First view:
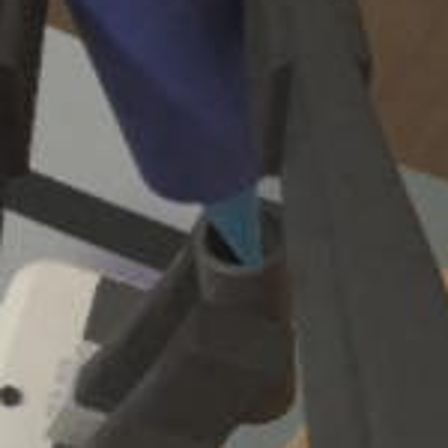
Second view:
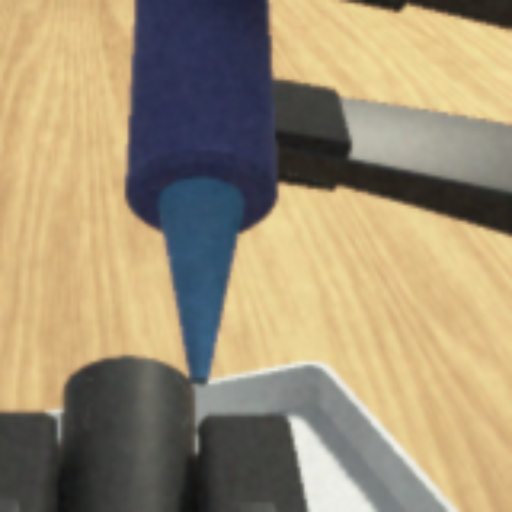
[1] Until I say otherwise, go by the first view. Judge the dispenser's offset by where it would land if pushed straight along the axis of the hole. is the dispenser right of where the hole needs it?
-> yes
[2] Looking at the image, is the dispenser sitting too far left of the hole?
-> No
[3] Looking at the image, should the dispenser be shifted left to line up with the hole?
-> Yes
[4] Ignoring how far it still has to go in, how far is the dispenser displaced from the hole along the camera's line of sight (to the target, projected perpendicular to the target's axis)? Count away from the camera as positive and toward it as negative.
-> -7.6 mm
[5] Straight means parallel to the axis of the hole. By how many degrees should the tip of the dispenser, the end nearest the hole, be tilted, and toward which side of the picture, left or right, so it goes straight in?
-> 9.3° to the left
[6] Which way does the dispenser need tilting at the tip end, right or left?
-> Left
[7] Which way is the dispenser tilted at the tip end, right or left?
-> Right
